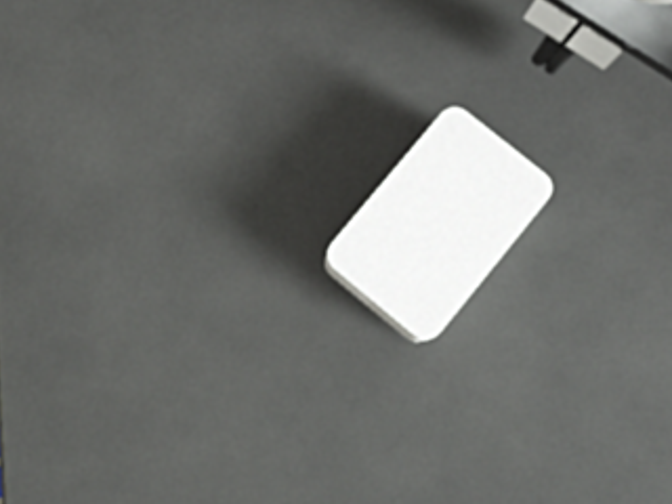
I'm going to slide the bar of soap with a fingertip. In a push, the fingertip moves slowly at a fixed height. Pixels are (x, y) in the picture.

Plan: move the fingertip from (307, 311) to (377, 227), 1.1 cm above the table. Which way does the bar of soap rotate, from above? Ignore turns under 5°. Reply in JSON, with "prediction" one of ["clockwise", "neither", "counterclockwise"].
{"prediction": "clockwise"}
